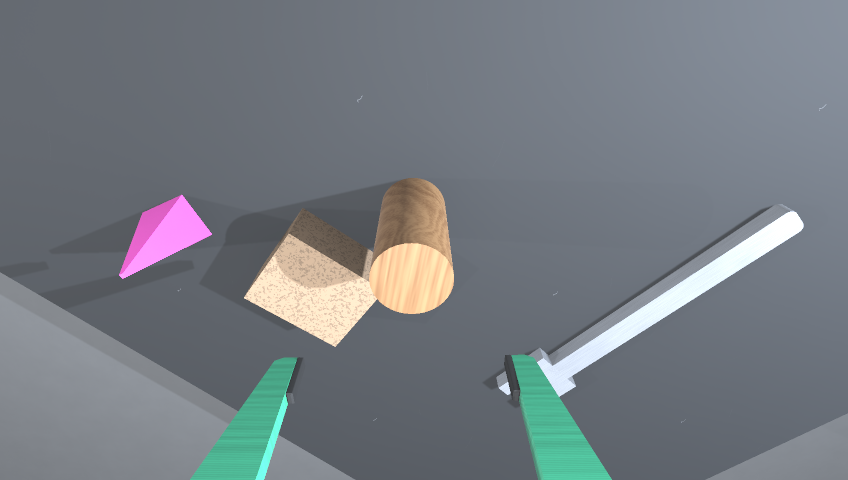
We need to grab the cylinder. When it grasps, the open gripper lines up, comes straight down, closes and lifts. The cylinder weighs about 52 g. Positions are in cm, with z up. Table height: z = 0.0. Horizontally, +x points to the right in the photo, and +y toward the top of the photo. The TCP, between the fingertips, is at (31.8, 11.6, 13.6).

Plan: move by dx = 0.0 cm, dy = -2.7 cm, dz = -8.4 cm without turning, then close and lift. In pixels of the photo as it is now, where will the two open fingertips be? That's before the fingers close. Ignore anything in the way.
(348, 283) and (472, 281)

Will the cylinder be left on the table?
Yes

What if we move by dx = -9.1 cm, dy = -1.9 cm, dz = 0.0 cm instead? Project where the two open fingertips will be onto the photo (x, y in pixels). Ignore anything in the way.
(42, 404) and (231, 402)

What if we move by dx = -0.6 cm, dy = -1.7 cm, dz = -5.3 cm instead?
(323, 303) and (468, 302)
